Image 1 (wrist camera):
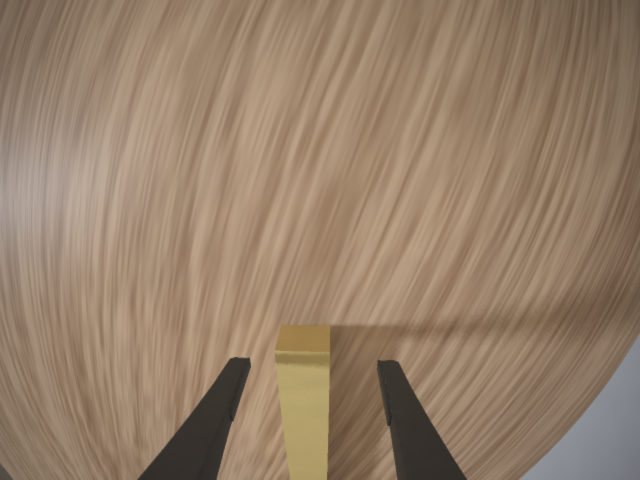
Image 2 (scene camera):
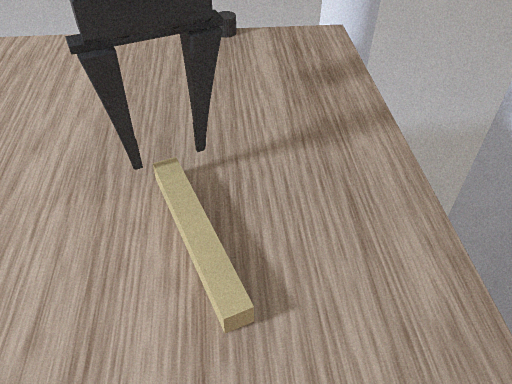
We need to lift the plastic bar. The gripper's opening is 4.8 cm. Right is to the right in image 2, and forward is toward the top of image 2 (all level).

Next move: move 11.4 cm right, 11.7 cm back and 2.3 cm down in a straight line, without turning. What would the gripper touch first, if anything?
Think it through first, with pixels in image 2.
Path of the gripper's tip: (170, 158) to (313, 291)
Height above the table: 2.2 cm to -0.2 cm
After 2.8 cm, a finger hits the plastic bar at (163, 187).
Answer: The plastic bar
